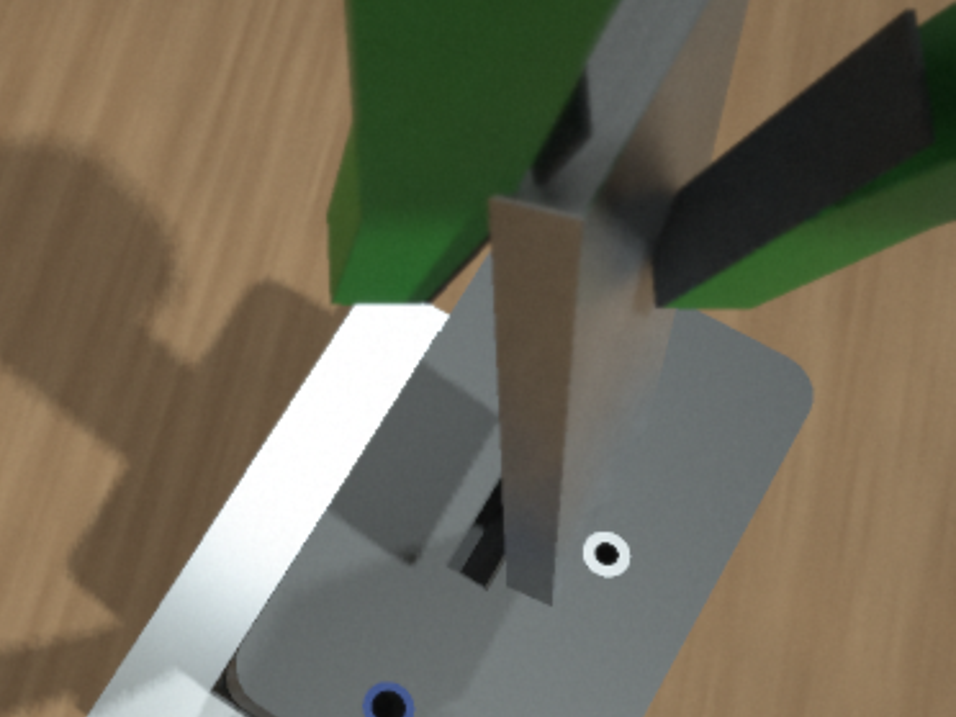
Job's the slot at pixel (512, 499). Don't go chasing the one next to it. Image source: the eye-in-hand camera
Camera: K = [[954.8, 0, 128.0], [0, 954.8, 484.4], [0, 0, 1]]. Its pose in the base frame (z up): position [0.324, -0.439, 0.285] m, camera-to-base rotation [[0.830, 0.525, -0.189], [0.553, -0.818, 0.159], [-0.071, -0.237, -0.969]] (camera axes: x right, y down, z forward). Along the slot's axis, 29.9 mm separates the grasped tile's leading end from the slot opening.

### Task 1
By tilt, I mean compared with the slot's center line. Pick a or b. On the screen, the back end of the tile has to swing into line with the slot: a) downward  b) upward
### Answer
a

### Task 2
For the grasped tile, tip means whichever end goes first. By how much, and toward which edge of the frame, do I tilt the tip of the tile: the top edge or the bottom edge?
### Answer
11° toward the top edge

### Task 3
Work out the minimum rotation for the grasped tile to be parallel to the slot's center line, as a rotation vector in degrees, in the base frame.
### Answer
[0, 20, 0]

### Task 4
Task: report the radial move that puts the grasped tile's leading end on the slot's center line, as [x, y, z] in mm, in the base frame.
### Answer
[-3.9, 6.5, 0.0]

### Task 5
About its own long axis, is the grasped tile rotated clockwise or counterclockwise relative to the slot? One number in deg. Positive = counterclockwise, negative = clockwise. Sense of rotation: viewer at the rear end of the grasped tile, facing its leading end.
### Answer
2

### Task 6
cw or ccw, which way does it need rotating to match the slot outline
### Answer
cw

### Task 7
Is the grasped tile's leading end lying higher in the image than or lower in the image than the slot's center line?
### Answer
lower

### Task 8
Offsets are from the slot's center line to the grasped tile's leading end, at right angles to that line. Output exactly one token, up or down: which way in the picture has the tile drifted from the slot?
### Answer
down

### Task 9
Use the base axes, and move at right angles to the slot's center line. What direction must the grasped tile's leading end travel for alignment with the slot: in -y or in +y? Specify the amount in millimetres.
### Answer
+y, 7 mm

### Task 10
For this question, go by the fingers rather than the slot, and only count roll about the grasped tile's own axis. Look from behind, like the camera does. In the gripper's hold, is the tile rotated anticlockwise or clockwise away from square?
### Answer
It's rotated clockwise by 35 degrees.

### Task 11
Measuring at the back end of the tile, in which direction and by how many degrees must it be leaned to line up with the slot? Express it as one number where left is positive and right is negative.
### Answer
-16°

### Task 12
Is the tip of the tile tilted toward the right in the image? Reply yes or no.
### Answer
yes

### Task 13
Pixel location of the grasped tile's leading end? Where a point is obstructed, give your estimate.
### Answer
(578, 504)

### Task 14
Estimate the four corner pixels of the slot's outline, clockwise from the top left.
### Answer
(538, 415), (575, 436), (485, 586), (448, 564)

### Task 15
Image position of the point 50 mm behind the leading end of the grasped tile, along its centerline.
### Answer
(600, 321)

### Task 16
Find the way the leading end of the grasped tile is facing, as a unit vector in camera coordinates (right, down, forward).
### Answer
[0.35, 0.41, 0.84]

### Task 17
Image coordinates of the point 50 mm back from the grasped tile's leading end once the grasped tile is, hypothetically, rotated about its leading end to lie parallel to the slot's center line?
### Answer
(771, 396)

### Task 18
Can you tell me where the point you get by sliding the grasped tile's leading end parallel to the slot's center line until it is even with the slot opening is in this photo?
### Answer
(514, 540)
